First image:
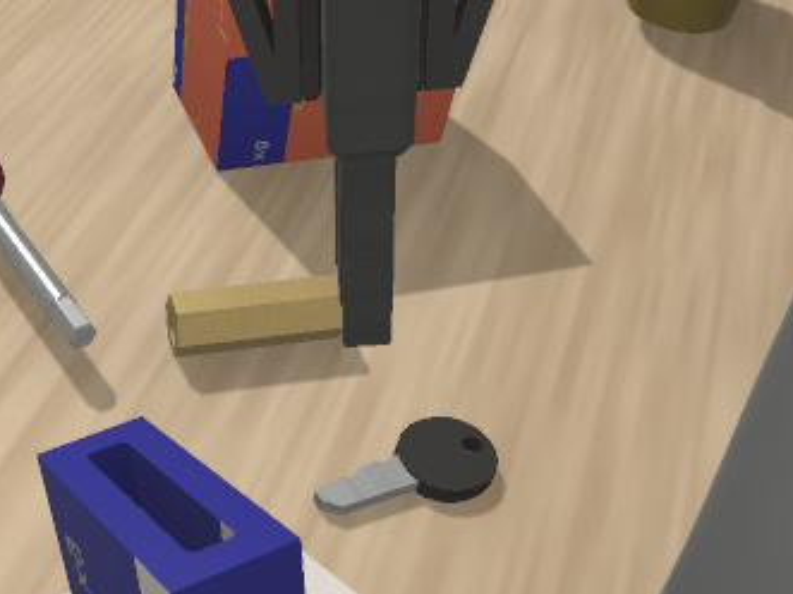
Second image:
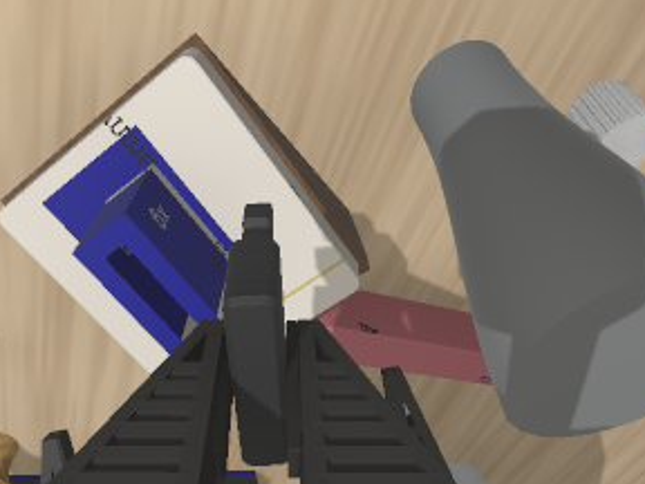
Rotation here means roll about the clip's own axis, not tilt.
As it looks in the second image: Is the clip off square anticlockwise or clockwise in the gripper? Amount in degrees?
3.7 degrees anticlockwise
